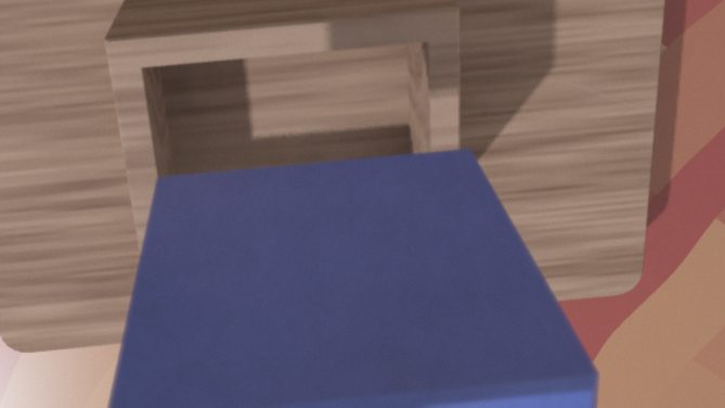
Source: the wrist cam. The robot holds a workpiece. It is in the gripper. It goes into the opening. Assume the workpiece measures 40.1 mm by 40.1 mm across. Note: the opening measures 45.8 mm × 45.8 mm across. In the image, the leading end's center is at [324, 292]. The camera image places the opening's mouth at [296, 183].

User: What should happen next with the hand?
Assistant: It's lined up and straight, so guide it straight in.
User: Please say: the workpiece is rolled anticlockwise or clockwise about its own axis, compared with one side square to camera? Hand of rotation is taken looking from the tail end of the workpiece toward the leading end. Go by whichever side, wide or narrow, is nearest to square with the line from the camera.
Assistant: clockwise
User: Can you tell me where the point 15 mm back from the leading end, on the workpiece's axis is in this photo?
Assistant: [334, 362]
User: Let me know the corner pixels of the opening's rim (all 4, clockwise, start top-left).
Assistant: [141, 67], [428, 41], [433, 286], [177, 311]
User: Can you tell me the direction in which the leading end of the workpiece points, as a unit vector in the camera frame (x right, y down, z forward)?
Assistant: [-0.06, -0.37, 0.93]
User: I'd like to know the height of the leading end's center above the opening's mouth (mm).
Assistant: 31 mm
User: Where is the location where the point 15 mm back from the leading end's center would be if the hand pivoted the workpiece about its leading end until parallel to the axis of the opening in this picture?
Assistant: [334, 362]
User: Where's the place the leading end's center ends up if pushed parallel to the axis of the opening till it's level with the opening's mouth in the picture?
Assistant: [308, 190]
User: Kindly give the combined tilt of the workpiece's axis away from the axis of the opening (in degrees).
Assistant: 0 degrees
